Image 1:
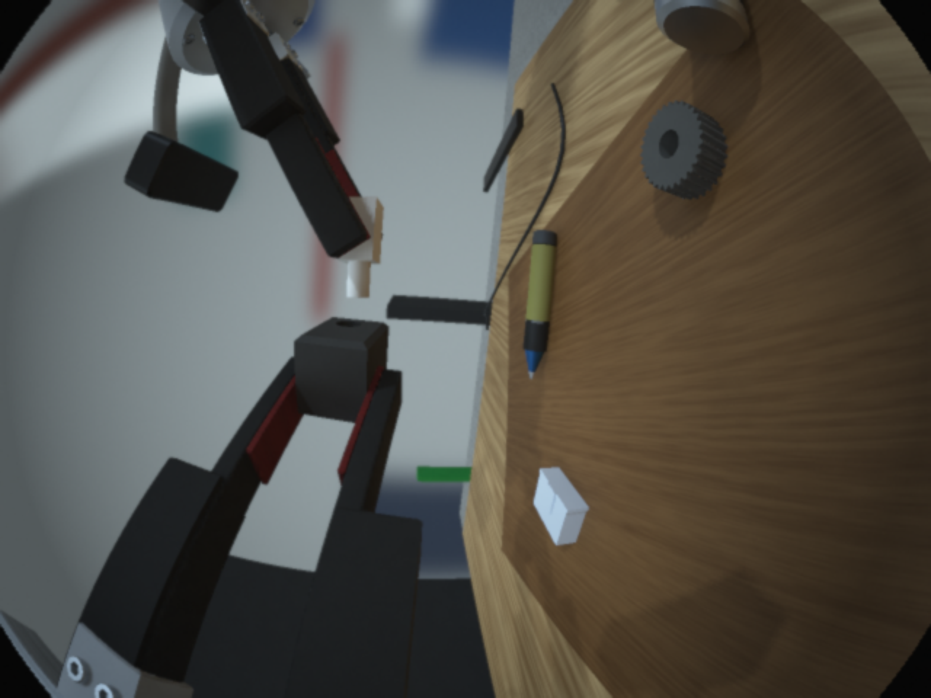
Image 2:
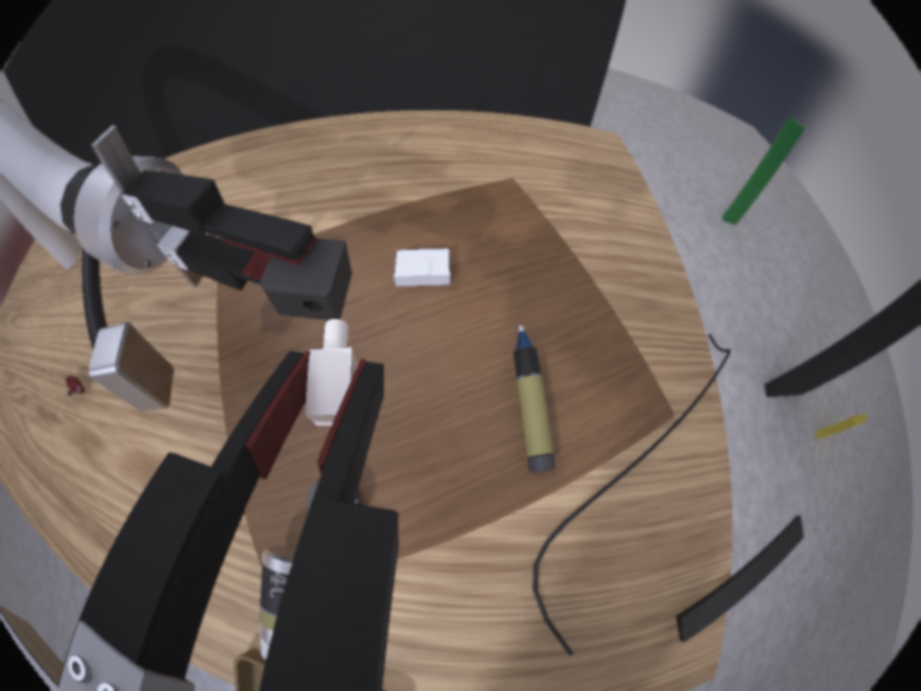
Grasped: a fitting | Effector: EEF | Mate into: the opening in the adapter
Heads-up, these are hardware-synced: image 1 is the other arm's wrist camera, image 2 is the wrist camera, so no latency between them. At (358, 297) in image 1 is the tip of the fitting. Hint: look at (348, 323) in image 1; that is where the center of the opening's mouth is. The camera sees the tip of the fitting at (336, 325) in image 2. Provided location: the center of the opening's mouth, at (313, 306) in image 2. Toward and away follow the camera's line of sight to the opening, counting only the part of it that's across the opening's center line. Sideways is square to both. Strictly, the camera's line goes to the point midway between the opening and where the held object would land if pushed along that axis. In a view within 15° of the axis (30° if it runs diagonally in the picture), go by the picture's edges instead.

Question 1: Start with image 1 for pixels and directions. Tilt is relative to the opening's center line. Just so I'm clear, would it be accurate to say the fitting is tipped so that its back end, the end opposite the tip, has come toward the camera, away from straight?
No
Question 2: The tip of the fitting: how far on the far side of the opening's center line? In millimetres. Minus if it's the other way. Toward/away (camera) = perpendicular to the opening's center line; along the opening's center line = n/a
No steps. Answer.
9.9
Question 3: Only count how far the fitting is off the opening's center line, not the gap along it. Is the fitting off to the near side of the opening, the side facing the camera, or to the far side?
far
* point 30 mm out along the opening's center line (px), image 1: (355, 221)
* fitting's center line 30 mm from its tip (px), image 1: (363, 207)
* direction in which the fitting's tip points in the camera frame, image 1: [-0.04, 0.99, 0.13]
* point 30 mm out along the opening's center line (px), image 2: (292, 391)
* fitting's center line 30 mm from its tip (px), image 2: (332, 415)
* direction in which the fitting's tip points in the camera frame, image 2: [-0.11, -0.88, 0.45]
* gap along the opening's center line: 6.3 mm
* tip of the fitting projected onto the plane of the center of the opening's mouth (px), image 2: (340, 308)
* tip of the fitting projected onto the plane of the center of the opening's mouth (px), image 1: (357, 316)
